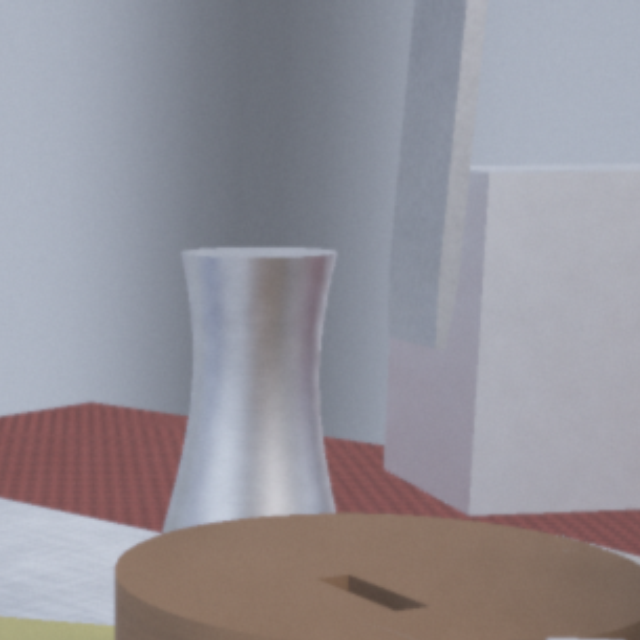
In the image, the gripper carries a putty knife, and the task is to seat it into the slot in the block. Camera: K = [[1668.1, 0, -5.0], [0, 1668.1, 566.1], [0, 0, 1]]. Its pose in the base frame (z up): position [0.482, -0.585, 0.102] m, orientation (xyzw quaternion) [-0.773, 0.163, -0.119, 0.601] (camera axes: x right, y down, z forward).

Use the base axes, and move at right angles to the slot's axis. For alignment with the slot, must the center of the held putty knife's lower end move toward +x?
No
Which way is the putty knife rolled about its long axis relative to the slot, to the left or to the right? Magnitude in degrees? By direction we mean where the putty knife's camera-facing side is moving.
13° left
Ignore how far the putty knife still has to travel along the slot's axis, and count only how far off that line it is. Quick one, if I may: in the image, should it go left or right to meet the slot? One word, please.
left
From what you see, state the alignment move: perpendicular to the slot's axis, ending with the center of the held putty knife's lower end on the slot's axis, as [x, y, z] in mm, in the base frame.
[-5.7, -1.5, 0.0]
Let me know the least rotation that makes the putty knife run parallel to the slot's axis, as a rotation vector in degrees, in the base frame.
[0, -3, 0]
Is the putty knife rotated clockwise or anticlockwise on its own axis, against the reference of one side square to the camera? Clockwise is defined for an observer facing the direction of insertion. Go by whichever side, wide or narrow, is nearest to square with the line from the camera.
Anticlockwise
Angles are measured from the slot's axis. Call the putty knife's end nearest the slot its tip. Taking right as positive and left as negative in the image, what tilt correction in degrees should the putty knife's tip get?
3°
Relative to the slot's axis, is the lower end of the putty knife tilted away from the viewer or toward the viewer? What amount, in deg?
2° toward
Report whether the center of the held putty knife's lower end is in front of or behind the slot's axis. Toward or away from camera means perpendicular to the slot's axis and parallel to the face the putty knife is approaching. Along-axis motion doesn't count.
Behind
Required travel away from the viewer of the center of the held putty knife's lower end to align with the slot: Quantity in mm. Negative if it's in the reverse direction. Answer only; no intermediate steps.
-4.6
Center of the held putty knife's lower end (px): (415, 342)
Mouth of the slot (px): (371, 592)
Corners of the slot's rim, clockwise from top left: (316, 578), (348, 574), (430, 606), (396, 611)
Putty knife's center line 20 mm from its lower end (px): (433, 167)
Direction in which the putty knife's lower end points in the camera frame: [-0.04, 0.97, 0.23]
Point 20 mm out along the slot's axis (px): (379, 426)
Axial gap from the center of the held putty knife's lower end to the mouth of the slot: 29.3 mm
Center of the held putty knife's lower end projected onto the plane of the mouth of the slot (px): (403, 583)
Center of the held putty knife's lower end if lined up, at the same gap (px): (382, 347)
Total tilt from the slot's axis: 3°
